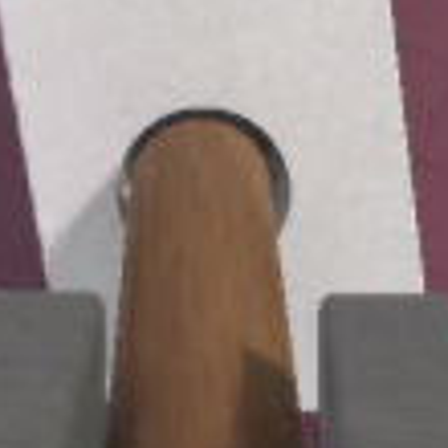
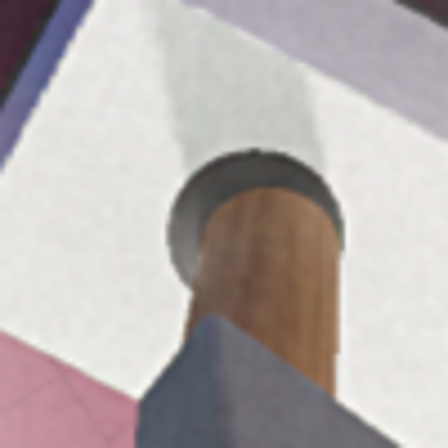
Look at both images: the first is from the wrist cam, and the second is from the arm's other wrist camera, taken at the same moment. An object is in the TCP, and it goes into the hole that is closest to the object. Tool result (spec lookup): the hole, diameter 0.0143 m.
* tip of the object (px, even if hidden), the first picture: [199, 181]
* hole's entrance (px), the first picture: [203, 193]
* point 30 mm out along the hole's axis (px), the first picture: [187, 309]
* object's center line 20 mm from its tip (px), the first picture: [201, 264]
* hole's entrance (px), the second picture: [255, 234]
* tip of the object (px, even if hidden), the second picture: [271, 248]
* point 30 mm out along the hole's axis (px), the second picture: [262, 390]
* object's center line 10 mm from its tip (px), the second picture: [265, 296]
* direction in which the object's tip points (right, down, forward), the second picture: [0.06, -0.20, 0.98]
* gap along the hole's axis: 1.4 mm
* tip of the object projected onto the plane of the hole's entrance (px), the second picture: [270, 242]
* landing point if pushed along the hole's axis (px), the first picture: [200, 177]
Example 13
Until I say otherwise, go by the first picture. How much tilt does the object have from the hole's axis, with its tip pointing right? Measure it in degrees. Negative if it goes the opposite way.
-2.4
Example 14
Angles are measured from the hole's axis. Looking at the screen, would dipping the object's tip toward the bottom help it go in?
Yes
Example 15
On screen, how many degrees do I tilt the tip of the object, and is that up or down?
2.6°, down
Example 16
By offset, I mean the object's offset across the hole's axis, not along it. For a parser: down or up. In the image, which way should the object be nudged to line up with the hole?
down
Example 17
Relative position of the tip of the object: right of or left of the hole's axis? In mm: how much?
0.2 mm left
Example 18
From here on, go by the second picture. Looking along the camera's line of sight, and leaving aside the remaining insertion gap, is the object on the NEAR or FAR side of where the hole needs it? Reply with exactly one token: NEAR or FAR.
FAR
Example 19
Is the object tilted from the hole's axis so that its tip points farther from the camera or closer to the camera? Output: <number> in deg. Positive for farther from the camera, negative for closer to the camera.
-0.2
